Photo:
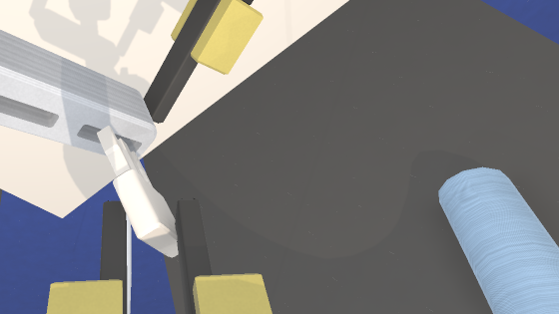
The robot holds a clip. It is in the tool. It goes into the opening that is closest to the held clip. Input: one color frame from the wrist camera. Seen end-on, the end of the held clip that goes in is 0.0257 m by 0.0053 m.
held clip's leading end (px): [117, 144]
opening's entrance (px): [110, 139]
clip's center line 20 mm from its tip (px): [137, 185]
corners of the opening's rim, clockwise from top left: [84, 123], [143, 143], [134, 154], [75, 135]
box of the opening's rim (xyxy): [75, 123, 143, 154]
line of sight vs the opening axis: 45°
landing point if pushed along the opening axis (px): [114, 135]

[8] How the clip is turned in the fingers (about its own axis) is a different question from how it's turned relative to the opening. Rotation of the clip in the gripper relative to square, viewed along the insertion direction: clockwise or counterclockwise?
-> Counterclockwise

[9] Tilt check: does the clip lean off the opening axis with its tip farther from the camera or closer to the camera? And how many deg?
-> 6° closer

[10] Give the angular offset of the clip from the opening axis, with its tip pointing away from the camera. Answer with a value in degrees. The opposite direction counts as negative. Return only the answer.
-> -6

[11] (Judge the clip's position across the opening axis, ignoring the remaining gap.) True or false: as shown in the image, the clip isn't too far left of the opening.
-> True

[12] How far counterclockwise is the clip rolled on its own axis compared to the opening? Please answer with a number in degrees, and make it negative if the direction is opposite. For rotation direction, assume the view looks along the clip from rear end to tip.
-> -27

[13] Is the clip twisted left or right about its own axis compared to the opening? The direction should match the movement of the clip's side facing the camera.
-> right

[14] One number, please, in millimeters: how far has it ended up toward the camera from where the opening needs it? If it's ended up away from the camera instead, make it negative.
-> +1 mm
